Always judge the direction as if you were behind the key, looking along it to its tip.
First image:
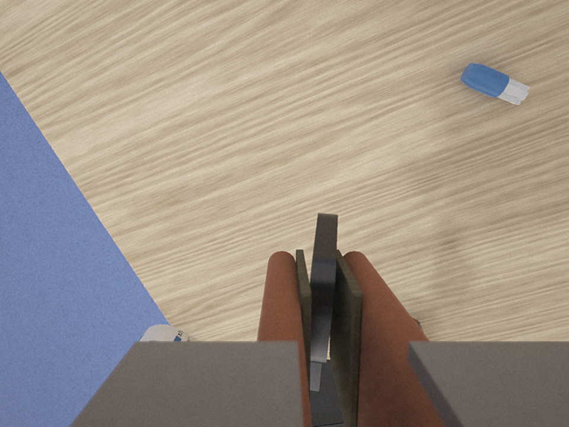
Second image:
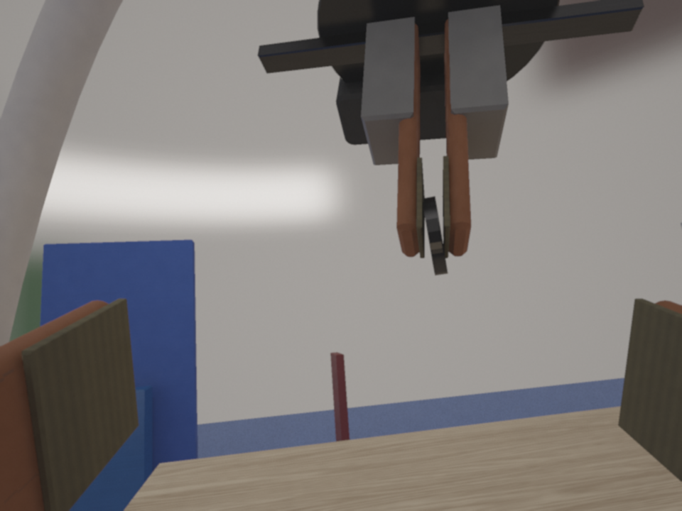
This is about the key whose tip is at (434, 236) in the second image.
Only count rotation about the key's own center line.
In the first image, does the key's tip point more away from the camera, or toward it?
Away
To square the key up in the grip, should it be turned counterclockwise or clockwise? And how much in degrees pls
Counterclockwise, 8°
